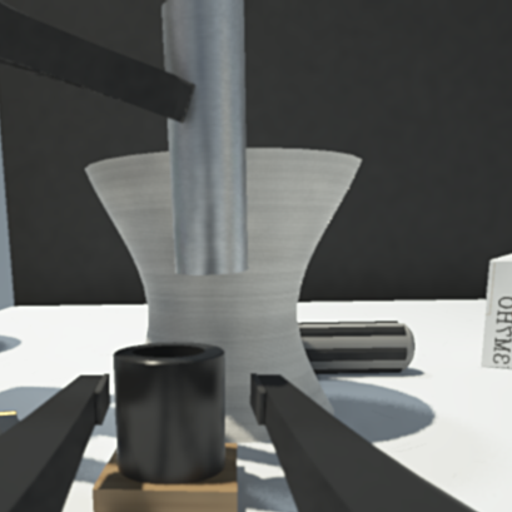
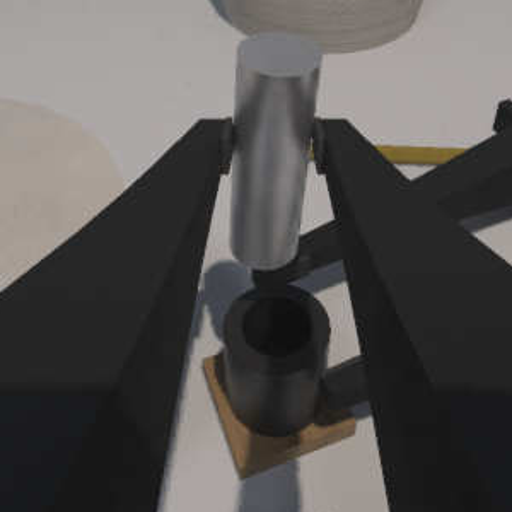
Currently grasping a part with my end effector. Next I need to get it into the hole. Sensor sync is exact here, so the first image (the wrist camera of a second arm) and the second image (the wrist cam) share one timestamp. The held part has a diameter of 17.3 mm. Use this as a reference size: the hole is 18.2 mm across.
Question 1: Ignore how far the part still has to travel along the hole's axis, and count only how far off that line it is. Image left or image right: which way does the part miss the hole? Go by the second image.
Image left
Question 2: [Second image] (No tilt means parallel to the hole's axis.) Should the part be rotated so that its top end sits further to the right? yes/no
no
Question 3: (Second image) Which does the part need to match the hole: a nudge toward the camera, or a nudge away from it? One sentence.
It needs a nudge toward the camera.
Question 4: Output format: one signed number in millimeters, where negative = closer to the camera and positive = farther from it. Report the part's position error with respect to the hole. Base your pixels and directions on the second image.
10.4
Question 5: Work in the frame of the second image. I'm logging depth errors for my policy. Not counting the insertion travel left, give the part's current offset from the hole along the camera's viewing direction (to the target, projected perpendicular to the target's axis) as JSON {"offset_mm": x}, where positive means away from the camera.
{"offset_mm": 10.4}
